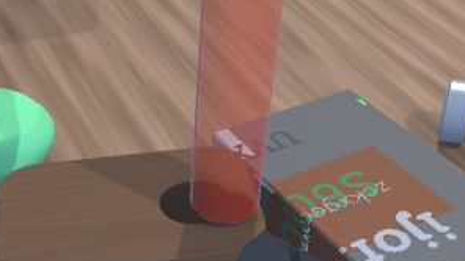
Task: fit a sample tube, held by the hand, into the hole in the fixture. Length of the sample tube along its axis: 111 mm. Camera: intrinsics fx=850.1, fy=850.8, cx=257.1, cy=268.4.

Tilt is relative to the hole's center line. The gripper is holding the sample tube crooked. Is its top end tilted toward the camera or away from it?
away
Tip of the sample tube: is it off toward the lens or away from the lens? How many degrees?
Toward the lens, 2°
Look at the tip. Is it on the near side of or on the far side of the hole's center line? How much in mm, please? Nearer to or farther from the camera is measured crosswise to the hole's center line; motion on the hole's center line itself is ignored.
near side, 2.8 mm
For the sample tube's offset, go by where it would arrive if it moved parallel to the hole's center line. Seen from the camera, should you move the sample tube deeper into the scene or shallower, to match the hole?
Deeper
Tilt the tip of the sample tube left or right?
Right
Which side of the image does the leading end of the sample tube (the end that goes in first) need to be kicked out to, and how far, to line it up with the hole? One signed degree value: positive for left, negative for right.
-5°
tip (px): (224, 205)
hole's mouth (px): (195, 201)
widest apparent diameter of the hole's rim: 73 px
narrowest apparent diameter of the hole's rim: 44 px
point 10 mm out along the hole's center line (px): (194, 167)
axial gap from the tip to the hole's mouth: 0.8 mm
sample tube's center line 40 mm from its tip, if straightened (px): (221, 51)
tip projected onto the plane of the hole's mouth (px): (224, 208)
